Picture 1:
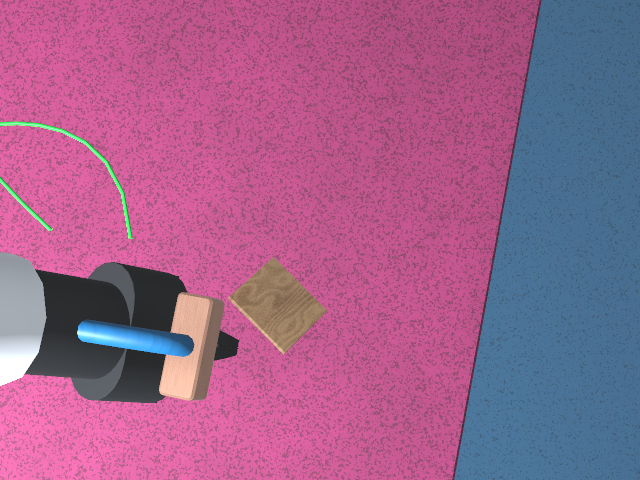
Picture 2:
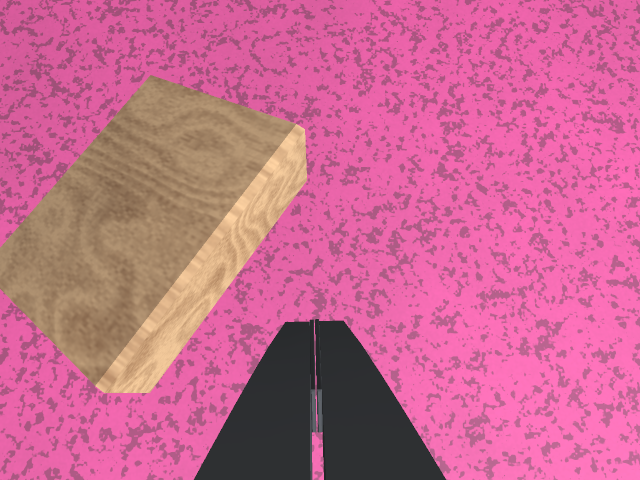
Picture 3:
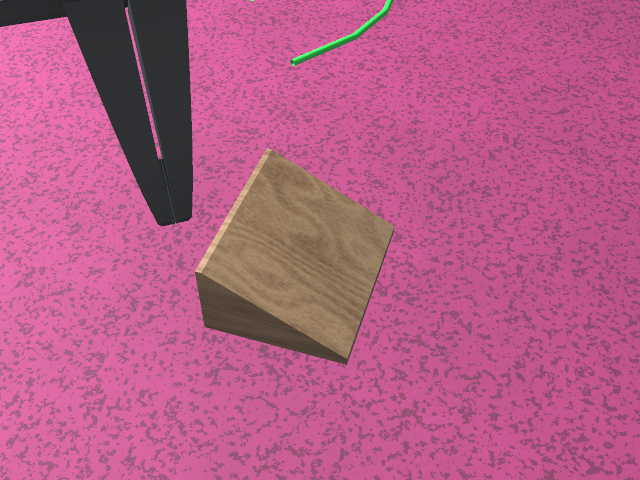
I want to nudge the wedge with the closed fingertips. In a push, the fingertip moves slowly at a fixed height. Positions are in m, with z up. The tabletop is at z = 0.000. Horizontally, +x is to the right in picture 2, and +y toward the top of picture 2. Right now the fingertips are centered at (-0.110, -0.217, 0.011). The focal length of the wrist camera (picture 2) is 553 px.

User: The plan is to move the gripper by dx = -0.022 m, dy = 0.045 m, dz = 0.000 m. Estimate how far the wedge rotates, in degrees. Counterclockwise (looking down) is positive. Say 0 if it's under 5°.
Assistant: 29

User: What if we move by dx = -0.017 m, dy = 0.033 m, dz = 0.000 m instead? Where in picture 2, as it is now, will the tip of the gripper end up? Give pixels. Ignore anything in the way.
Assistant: (235, 182)
